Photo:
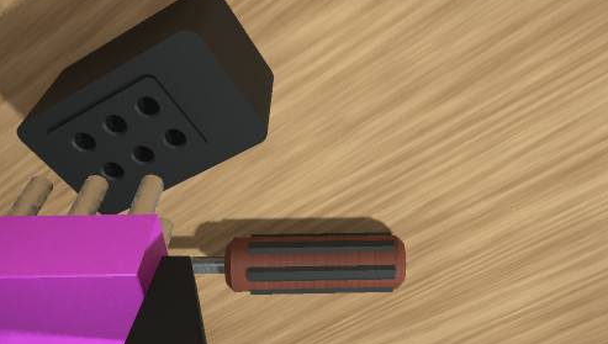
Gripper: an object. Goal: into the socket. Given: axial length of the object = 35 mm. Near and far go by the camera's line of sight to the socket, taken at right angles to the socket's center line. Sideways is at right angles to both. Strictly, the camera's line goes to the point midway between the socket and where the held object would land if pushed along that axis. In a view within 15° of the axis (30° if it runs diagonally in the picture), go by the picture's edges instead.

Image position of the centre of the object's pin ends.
(104, 205)
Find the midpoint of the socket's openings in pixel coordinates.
(129, 140)
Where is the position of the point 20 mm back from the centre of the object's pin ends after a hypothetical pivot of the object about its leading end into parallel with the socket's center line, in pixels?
(75, 268)
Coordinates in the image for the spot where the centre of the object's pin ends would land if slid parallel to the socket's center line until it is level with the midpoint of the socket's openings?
(148, 109)
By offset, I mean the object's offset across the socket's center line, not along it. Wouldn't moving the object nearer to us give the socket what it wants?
No
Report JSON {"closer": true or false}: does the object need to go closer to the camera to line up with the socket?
{"closer": false}
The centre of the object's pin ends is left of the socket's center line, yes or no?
no
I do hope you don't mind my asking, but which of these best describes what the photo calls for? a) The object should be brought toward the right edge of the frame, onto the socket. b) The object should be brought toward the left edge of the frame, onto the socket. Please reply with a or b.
b
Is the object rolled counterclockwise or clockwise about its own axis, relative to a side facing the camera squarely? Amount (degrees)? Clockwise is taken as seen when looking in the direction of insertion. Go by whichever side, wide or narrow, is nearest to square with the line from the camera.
counterclockwise, 32 deg
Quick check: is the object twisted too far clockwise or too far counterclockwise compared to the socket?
clockwise
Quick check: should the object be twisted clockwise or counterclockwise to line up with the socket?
counterclockwise
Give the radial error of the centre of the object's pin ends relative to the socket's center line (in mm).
13 mm
